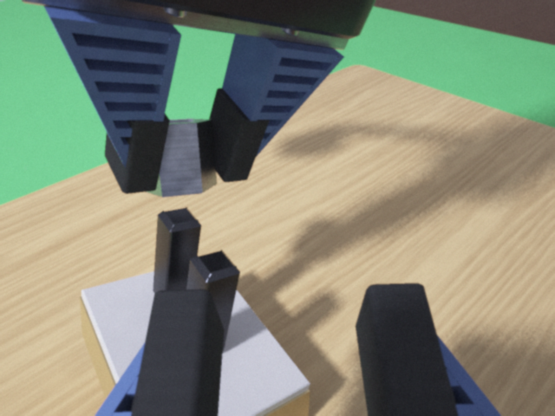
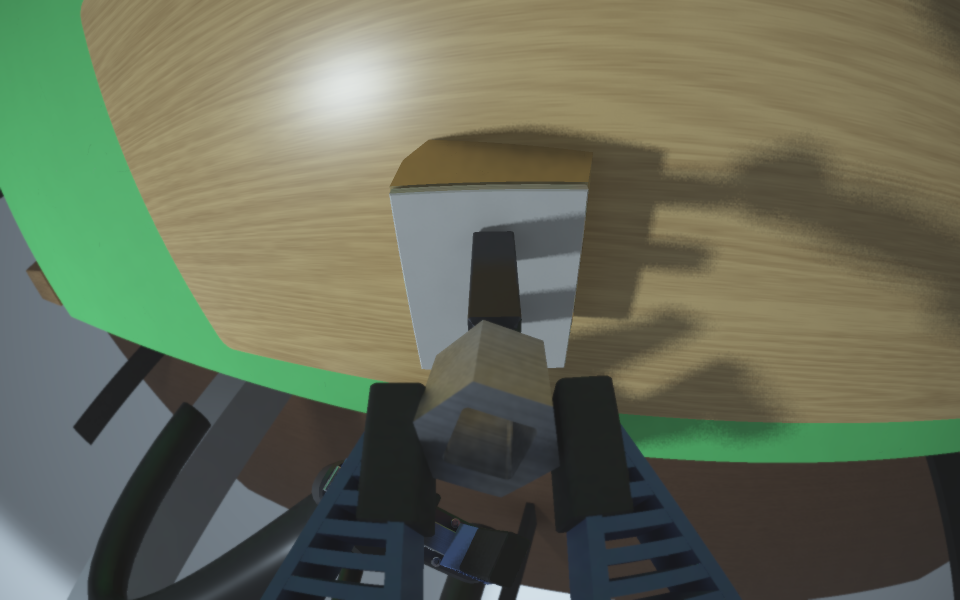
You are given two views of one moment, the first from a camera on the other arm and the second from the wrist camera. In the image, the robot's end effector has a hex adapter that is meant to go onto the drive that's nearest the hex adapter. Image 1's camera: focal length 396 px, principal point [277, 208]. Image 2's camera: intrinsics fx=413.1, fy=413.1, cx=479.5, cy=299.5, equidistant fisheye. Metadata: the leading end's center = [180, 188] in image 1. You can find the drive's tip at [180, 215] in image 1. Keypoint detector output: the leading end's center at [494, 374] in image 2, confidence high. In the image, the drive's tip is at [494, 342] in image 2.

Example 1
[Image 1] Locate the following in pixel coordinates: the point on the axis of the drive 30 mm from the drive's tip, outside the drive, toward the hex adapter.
[187, 141]
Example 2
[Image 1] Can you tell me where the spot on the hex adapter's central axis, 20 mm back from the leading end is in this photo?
[174, 132]
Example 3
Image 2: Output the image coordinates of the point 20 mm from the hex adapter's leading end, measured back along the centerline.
[489, 432]
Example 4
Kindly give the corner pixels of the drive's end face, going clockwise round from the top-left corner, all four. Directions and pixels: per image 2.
[471, 326], [517, 325], [516, 356], [473, 357]
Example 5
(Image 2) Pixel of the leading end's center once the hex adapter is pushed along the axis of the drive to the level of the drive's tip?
[494, 338]
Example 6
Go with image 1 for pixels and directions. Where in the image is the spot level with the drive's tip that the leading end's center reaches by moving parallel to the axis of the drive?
[178, 213]
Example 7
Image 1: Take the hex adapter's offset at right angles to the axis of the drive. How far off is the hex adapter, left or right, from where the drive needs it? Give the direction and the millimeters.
0.7 mm left
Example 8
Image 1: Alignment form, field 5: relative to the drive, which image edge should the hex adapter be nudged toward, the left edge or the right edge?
Right edge
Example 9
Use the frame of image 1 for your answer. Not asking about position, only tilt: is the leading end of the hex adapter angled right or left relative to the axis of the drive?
right
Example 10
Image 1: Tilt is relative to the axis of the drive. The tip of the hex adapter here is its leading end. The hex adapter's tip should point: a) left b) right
a
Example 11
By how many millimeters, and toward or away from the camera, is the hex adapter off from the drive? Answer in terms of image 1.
1.2 mm away from the camera.
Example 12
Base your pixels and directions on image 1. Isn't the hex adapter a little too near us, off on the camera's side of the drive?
No
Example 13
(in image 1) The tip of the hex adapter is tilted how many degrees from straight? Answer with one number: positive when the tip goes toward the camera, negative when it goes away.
+16°
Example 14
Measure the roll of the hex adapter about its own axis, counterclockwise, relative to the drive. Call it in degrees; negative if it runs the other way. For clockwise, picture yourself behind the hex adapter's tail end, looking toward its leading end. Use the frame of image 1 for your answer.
-20
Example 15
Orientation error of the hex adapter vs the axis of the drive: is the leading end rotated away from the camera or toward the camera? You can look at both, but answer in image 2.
away
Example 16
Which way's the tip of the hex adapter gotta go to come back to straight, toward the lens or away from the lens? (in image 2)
Toward
